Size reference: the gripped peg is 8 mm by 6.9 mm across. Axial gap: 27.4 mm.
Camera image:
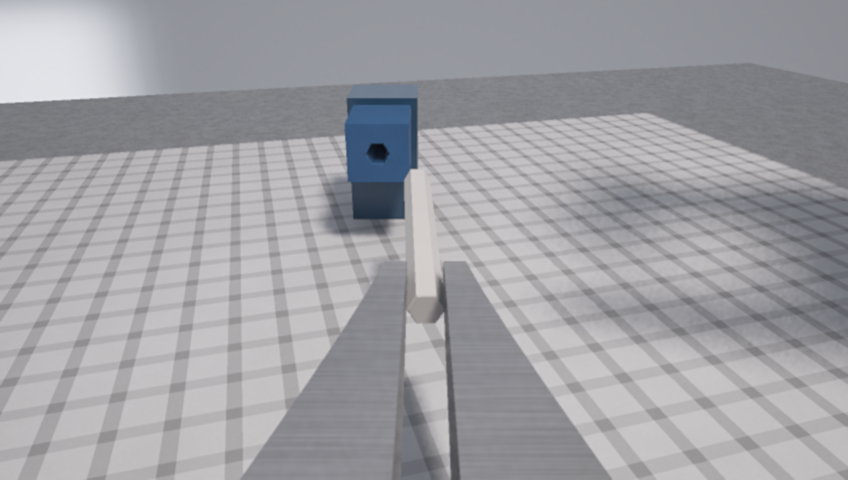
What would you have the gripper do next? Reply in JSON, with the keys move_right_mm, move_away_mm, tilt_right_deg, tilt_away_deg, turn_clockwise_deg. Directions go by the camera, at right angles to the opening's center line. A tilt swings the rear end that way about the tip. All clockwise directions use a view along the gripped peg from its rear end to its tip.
{"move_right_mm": -14.1, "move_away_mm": 2.3, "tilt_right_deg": -2, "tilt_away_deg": 0, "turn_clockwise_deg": 0}
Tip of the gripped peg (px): (417, 179)
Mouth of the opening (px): (377, 153)
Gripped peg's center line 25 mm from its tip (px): (419, 211)
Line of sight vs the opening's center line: 18°
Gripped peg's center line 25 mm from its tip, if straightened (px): (416, 210)
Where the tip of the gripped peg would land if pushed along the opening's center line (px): (417, 153)
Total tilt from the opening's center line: 2°
